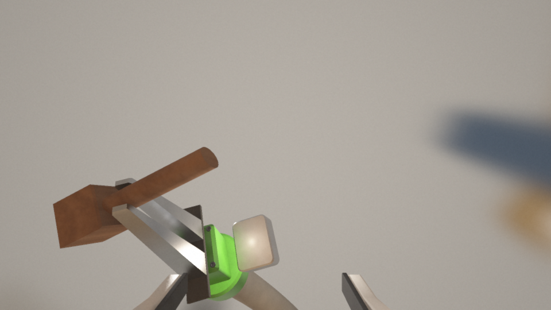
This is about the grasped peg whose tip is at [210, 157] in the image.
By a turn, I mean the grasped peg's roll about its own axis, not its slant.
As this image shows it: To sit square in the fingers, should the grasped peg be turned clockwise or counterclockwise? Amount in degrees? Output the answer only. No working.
18° clockwise
